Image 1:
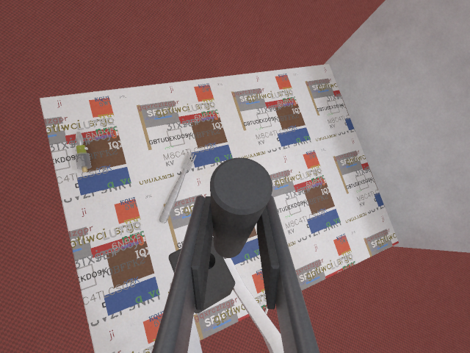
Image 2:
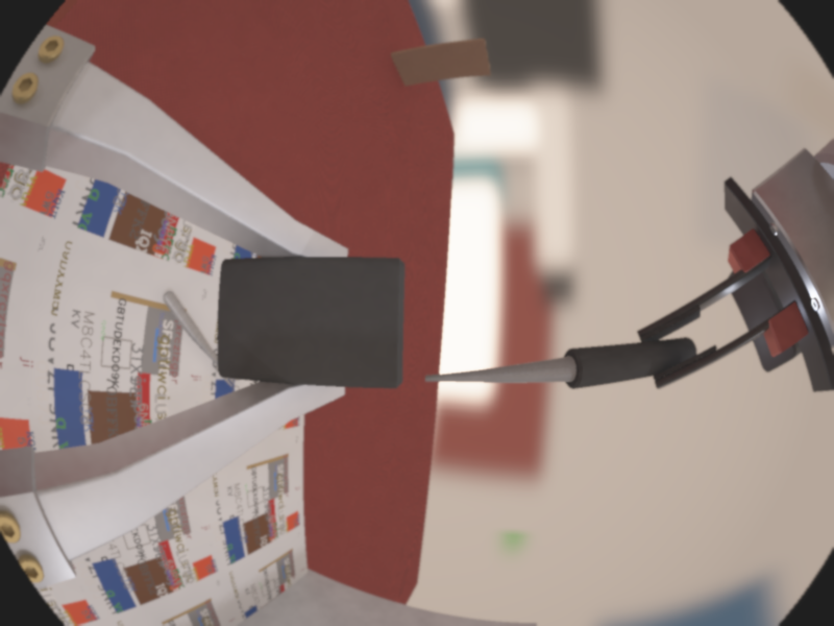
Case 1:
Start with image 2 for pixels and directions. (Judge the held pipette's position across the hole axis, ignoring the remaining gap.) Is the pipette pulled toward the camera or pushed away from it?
pulled
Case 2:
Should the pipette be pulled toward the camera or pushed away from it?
pushed
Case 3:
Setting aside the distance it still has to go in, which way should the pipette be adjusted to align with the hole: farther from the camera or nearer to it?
Farther
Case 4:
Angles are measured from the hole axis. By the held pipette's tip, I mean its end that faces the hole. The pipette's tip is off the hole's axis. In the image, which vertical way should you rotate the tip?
Up
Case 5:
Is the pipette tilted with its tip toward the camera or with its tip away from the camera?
It's tilted 5° with its tip away from the camera.
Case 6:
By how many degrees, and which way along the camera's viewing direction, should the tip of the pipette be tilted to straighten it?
5° toward the camera
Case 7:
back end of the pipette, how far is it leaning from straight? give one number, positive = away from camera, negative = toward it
-5°
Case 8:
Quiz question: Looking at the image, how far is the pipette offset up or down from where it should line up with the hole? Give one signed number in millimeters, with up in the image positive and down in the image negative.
-12.6 mm
